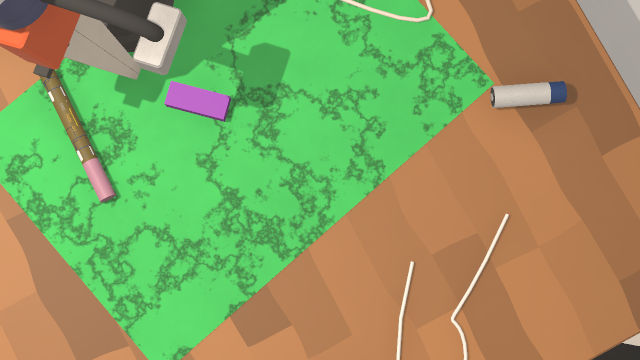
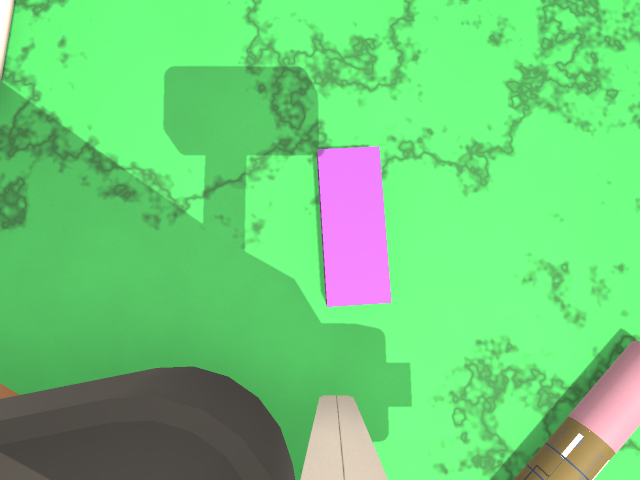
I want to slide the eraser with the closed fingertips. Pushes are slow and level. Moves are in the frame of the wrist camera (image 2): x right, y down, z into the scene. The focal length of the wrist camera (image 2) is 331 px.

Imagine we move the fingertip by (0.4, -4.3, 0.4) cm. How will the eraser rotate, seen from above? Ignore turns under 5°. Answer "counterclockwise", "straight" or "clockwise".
straight

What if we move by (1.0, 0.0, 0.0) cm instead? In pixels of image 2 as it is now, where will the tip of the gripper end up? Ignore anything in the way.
(361, 403)

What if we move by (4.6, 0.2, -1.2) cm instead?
(474, 425)

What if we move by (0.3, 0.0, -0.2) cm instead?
(345, 404)

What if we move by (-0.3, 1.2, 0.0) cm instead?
(328, 435)

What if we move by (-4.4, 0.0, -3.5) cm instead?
(177, 466)
